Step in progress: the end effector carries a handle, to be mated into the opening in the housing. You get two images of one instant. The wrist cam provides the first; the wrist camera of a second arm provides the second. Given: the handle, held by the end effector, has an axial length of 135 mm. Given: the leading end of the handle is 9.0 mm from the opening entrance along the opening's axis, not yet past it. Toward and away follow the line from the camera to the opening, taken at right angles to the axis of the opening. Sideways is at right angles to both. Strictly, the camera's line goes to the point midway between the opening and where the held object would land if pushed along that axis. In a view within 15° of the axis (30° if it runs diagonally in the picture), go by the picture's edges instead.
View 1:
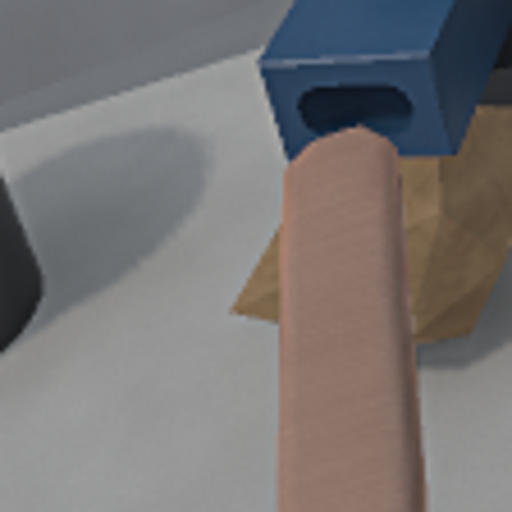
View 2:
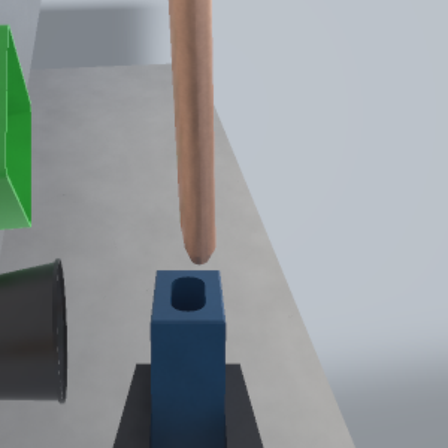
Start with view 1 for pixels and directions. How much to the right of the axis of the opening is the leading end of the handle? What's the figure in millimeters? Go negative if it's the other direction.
0.2

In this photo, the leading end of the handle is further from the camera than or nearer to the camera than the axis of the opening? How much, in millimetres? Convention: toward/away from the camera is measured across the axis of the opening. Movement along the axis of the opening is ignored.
2.3 mm nearer

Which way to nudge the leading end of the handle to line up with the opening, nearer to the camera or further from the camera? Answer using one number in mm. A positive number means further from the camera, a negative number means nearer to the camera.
2.3

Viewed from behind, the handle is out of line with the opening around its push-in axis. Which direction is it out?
Counterclockwise

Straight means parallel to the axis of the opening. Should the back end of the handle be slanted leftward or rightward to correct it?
It should be slanted leftward.

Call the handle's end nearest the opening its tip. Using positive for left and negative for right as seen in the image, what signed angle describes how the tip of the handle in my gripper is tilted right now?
16°

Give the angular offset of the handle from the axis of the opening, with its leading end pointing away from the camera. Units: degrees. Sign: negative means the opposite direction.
9

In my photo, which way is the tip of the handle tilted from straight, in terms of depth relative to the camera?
Away from the camera
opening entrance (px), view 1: (355, 111)
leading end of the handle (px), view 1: (340, 146)
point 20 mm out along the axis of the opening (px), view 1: (295, 229)
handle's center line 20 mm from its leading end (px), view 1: (344, 273)
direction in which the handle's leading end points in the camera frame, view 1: [-0.03, -0.45, 0.89]
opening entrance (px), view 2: (188, 293)
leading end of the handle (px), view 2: (198, 250)
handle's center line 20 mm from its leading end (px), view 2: (194, 155)
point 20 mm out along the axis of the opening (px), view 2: (188, 188)
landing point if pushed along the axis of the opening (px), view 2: (197, 297)
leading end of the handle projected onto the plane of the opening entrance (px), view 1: (365, 95)

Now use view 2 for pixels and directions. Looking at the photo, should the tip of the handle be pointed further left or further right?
It should be pointed further left.

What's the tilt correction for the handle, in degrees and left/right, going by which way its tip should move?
2° left
